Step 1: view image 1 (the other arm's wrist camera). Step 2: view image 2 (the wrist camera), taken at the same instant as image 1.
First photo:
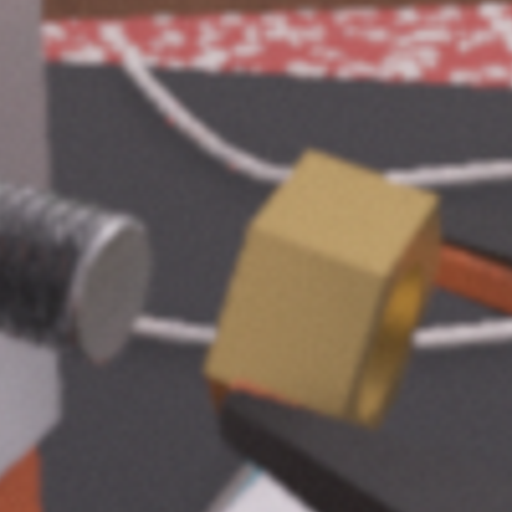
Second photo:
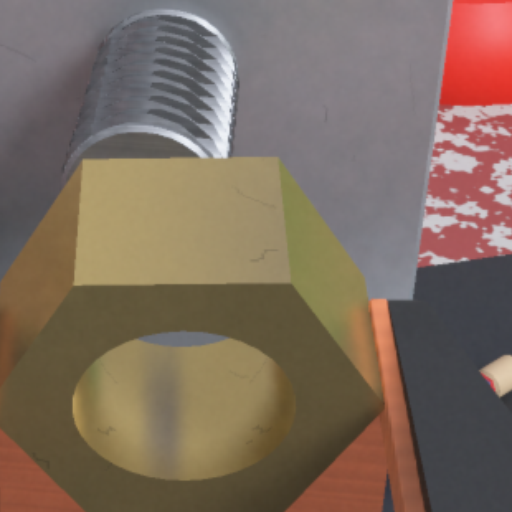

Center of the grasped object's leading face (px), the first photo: (262, 290)
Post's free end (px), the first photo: (114, 291)
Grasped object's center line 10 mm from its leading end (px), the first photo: (337, 319)
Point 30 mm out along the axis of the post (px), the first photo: (328, 358)
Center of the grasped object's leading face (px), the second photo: (182, 277)
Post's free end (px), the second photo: (142, 200)
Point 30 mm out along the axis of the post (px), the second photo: (108, 368)
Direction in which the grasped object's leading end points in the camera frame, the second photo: [0.01, -0.58, 0.82]
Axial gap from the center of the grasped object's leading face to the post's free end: 18 mm
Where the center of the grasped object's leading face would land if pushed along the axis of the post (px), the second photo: (194, 184)
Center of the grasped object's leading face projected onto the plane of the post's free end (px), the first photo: (137, 252)

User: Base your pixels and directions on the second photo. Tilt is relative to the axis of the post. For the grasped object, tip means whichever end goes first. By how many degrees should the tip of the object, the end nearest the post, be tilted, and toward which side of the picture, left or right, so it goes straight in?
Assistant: 6° to the right

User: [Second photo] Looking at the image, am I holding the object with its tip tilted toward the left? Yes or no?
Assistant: Yes

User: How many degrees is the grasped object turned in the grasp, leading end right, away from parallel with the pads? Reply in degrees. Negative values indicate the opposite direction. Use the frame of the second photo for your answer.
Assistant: 0

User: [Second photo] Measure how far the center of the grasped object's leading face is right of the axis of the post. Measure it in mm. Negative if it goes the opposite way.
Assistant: 6

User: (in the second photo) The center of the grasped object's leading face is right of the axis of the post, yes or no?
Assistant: Yes

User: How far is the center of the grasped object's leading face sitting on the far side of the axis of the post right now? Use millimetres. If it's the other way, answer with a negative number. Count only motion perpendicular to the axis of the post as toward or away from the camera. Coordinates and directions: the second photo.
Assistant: -3

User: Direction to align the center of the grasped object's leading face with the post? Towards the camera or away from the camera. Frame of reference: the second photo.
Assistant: Away

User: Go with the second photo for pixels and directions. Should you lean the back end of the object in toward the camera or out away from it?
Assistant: toward

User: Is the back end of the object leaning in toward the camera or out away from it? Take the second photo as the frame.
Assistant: away

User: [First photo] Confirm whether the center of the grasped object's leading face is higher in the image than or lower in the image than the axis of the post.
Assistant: Higher

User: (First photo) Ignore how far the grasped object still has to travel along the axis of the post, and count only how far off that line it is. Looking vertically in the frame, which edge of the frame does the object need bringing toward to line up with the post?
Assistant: The bottom edge
